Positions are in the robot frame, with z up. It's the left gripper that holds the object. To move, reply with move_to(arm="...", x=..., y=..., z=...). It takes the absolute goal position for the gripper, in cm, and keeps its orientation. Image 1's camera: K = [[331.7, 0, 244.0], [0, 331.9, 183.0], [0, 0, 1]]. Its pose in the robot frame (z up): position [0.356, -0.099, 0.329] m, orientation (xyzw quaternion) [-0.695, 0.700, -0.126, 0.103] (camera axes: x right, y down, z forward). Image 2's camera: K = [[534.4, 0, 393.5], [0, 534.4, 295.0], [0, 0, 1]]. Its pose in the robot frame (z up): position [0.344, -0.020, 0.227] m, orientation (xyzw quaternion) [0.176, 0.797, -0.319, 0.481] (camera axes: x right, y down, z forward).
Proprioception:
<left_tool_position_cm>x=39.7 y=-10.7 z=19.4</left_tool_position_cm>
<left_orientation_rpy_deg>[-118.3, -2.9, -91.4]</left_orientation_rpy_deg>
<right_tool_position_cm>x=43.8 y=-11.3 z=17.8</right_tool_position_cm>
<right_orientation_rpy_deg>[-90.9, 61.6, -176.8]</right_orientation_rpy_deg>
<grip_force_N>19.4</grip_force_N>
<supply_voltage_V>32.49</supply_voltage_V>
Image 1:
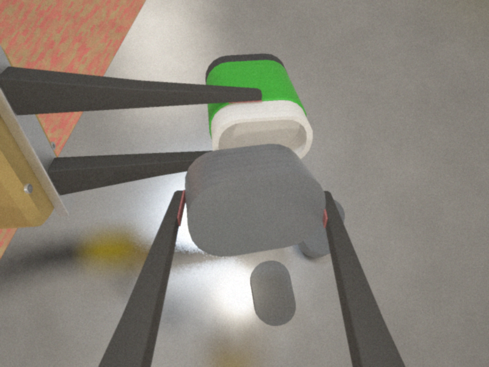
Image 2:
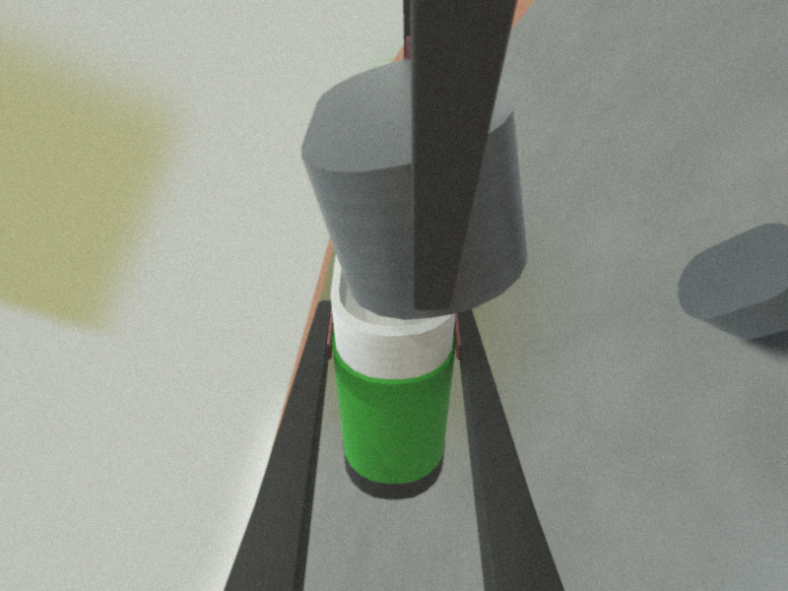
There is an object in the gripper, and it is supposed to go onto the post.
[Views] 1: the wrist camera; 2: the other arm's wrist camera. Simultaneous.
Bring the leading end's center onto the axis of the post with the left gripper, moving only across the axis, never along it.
move_to(arm="left", x=40.2, y=-11.7, z=20.1)
